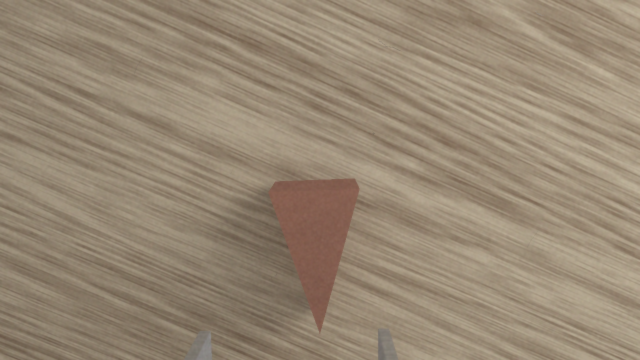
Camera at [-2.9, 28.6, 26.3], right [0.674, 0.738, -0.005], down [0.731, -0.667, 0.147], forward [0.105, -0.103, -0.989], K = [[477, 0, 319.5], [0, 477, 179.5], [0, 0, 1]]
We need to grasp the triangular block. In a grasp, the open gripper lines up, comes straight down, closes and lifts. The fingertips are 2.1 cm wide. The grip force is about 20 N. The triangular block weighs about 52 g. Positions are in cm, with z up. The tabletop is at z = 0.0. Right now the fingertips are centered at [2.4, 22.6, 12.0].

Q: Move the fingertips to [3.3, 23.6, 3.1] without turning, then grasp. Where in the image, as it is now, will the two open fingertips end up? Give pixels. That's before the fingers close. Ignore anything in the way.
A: [279, 267] and [384, 265]

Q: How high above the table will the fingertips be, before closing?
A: 3.1 cm

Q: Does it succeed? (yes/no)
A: yes
